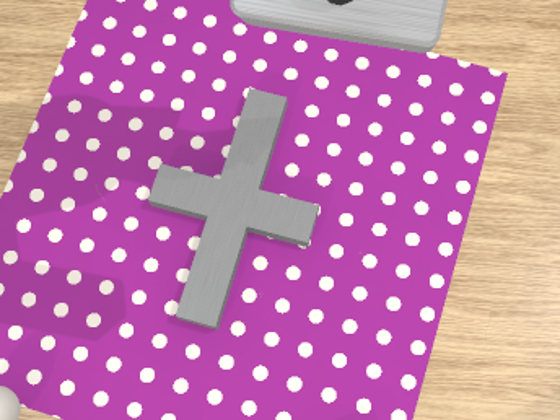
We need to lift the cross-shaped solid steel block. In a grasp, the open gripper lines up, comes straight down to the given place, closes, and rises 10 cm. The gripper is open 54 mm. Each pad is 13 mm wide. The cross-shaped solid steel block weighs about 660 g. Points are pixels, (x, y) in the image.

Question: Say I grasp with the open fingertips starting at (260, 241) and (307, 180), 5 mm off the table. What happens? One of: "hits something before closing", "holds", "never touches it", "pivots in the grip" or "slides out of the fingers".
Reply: pivots in the grip
